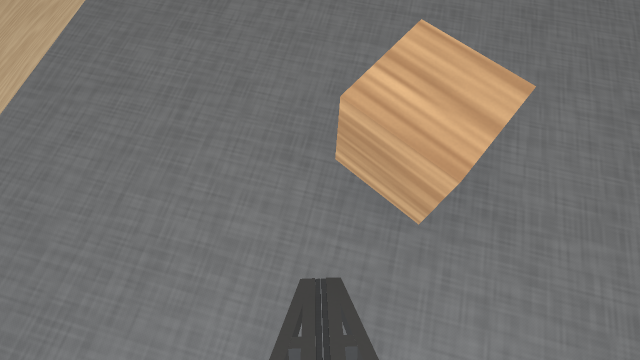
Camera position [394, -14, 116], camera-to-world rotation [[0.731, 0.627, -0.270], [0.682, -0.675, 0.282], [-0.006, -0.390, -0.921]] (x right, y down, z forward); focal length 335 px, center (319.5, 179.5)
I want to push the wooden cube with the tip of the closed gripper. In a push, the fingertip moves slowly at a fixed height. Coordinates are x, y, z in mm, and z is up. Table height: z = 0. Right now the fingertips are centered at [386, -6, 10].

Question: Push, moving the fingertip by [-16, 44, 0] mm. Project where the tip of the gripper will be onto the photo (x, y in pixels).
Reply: [371, 156]

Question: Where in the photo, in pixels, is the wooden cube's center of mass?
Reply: [419, 128]

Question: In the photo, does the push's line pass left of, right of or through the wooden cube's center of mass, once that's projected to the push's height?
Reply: Left of it

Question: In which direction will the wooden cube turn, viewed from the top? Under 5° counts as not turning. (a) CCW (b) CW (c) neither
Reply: b

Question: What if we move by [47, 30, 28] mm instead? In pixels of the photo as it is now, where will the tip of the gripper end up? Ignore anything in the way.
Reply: [579, 319]
